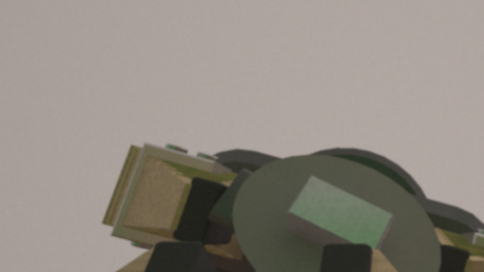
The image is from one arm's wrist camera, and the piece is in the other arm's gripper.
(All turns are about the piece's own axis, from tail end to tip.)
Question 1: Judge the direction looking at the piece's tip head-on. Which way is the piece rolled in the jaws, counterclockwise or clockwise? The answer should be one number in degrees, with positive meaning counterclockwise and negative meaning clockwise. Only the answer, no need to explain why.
-12
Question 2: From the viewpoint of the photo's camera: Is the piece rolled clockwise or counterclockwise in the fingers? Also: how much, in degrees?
12 degrees clockwise
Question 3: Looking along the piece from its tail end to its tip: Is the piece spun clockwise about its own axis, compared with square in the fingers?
no
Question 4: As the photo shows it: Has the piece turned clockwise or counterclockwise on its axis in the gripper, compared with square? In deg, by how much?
12 degrees clockwise
